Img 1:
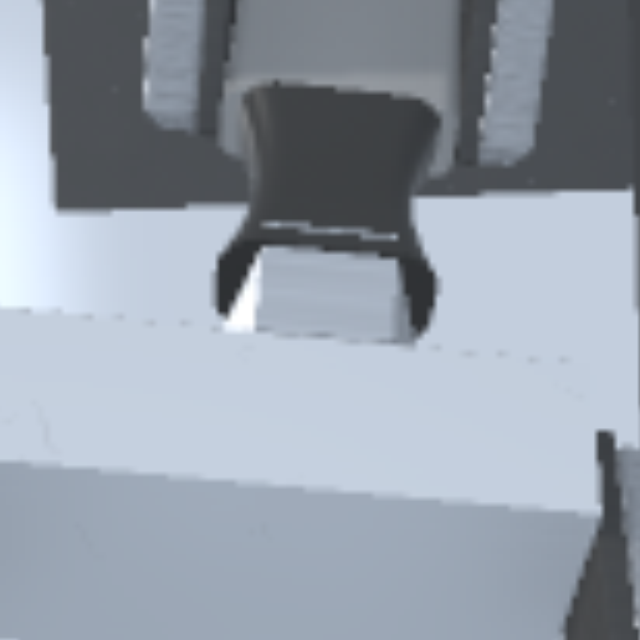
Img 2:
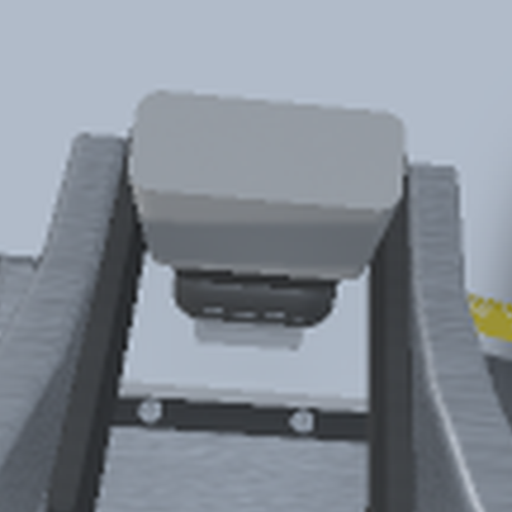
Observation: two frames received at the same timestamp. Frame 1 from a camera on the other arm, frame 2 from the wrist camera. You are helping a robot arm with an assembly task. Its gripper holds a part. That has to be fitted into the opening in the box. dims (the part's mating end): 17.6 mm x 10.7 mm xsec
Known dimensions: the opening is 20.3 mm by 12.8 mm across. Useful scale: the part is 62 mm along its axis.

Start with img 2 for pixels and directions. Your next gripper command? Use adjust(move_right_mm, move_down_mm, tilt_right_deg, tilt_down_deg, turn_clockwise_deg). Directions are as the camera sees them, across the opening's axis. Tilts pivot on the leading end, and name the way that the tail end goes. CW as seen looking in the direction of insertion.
adjust(-0.2, -0.1, 0, 0, 0)
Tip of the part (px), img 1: (318, 375)
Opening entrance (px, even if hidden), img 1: (312, 421)
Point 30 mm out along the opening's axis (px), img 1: (331, 184)
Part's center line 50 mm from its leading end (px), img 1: (347, 26)
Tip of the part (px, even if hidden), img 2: (254, 291)
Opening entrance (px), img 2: (252, 298)
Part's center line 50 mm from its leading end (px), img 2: (265, 187)
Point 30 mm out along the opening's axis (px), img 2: (257, 246)
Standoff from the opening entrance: 5.2 mm
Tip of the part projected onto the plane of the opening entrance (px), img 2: (253, 298)
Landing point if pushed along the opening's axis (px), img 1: (315, 421)
